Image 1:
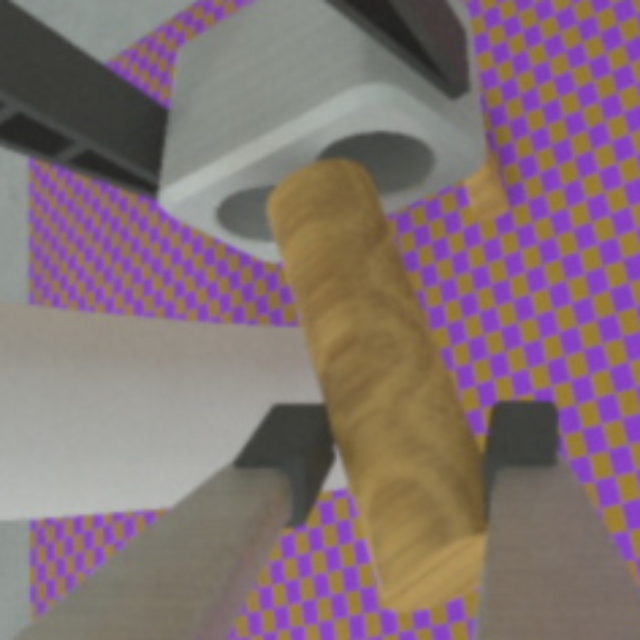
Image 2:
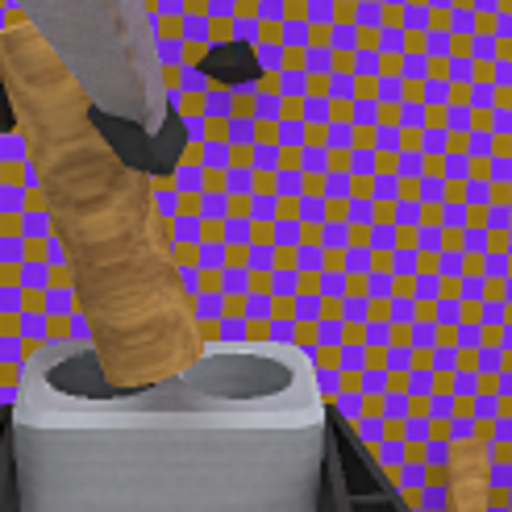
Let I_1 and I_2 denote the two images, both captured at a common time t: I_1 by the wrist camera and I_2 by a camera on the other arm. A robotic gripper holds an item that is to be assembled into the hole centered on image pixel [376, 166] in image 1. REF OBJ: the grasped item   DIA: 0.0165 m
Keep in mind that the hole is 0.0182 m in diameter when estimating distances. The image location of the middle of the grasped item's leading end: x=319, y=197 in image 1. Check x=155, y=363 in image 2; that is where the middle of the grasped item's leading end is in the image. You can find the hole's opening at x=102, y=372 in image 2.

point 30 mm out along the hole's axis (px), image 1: x=383, y=357
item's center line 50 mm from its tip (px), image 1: x=430, y=513
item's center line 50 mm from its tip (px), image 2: x=54, y=62
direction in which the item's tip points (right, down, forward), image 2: [0.30, 0.91, 0.29]
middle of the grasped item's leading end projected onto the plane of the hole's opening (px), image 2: x=155, y=381
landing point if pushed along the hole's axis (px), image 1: x=320, y=179
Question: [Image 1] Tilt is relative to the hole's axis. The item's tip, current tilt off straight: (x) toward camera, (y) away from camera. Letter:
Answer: y
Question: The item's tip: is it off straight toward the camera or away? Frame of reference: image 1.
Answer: Away, by 8°.
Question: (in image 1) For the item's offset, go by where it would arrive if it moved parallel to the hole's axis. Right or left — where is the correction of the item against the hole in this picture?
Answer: Right
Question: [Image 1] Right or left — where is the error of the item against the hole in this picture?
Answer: Left
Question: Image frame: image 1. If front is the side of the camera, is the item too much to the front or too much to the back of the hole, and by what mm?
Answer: Too much to the back, 3.0 mm.
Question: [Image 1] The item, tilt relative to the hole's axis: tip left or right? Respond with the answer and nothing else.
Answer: left
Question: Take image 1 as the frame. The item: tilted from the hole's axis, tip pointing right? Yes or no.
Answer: no
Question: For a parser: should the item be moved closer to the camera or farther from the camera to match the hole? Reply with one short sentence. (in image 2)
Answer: It should be moved farther from the camera.
